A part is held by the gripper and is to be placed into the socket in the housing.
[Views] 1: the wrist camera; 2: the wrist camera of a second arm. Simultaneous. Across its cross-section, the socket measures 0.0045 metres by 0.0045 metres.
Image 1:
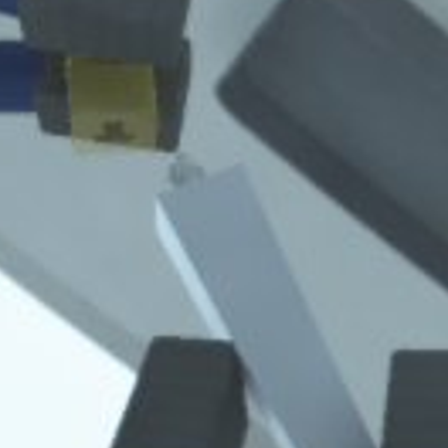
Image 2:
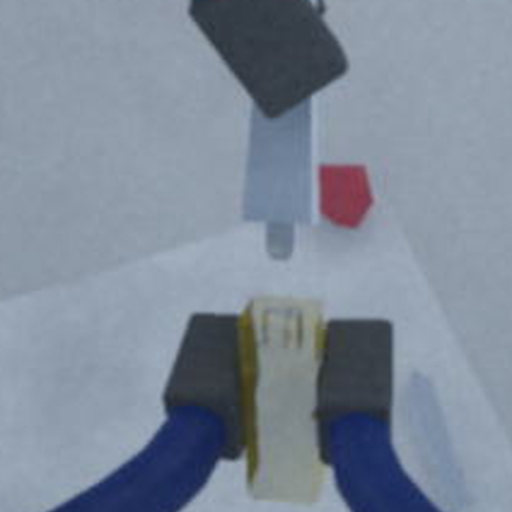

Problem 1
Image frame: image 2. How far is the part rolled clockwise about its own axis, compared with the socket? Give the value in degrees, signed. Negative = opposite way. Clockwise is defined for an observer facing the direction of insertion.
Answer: -3
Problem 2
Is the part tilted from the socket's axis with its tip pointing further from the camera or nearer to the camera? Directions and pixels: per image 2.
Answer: Nearer
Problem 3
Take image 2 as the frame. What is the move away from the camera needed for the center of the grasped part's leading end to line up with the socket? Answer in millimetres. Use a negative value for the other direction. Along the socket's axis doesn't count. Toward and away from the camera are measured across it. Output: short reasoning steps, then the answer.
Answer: Image 2: tip at (280, 260), socket at (282, 310)
Image 1: tip at (179, 158), socket at (114, 132)
Let g be the gap along the axis, d the offset away from image 2's camera, and s the offset to the right in image 2
s ≈ -0.1 mm
In image 2 it looks 6.8 mm out along the axis: 0.92 g + 0.38 d = 6.8
In image 1 it looks 6.7 mm across the axis (right is positive): 0.99 d + 0.14 s = 6.7
Solving: g = 4.6 mm, d = 6.8 mm
=> -6.8
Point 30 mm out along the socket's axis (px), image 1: (147, 395)
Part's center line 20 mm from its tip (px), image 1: (259, 318)
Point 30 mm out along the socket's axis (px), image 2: (280, 76)
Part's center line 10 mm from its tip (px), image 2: (282, 186)
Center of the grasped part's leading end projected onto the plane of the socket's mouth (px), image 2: (281, 291)
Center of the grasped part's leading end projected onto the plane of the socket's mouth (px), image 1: (174, 122)
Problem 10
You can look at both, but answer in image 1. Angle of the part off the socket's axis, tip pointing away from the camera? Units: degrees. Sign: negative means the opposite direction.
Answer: 0
